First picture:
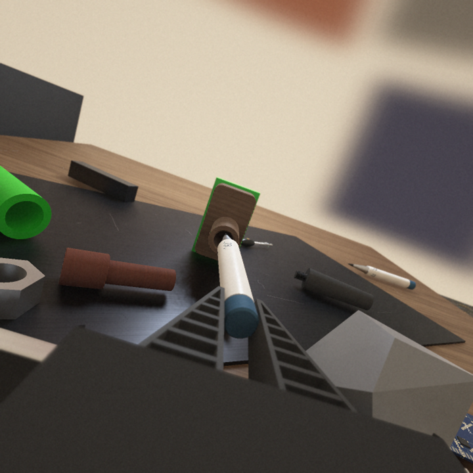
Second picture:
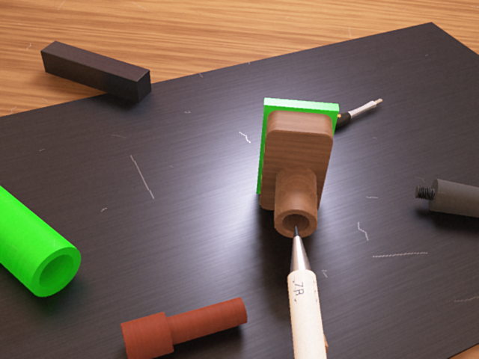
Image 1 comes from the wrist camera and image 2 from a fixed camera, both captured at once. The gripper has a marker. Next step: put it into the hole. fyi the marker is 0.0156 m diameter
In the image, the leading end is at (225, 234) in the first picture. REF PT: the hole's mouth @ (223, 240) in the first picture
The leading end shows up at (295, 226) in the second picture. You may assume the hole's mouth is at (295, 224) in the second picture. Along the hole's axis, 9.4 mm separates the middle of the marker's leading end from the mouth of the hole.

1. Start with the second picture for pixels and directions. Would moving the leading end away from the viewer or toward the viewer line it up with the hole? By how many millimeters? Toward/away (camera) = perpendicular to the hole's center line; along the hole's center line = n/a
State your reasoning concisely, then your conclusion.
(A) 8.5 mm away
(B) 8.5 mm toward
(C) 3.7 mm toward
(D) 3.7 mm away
The second picture: leading end at (295, 226), hole at (295, 224)
The first picture: leading end at (225, 234), hole at (223, 240)
Let g be the gap along the axis, d the offset away from the second picture's camera, and s the offset to the right in the second picture
s ≈ 0.2 mm
In the second picture it looks 1.5 mm out along the axis: 0.75 g + 0.66 d = 1.5
In the first picture it looks -5.6 mm out along the axis: 0.27 g + 0.96 d + 0.08 s = -5.6
Solving: g = 9.5 mm, d = -8.5 mm
Answer: A
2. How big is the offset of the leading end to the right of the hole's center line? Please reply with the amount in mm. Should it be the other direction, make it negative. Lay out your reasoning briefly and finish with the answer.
Leading end at (295, 226), hole at (295, 224)
Gap along the axis ≈ 9.4 mm
Pushed straight in, it lands at (295, 215)
Its miss has a component of 0.3 px to the right
Scale that way ≈ 1.61 px/mm
Offset = 0.3 / 1.61 = 0.2 mm
Answer: 0.2
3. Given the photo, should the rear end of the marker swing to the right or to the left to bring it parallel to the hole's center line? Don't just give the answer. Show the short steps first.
Leading end at (295, 226)
50 mm back along its center line: (303, 298)
If it were straight, that would be at (295, 297)
The difference has a component of 8.8 px to the right
At about 1.86 px/mm, that's 8.8 / 1.86 = 4.7 mm
Its rear end leans asin(4.7 / 50) = 5° that way, so its leading end points to the left
Answer: Left
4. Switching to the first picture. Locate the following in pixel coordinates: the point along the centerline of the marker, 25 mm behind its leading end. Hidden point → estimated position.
(227, 244)
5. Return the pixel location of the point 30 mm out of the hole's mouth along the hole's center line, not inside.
(221, 251)
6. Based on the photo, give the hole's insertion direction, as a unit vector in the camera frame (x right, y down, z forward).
[0.00, -0.25, 0.97]
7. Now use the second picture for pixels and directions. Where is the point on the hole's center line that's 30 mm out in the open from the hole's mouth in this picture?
(295, 262)
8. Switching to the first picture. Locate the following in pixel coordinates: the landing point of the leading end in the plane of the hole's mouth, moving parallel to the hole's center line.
(225, 231)
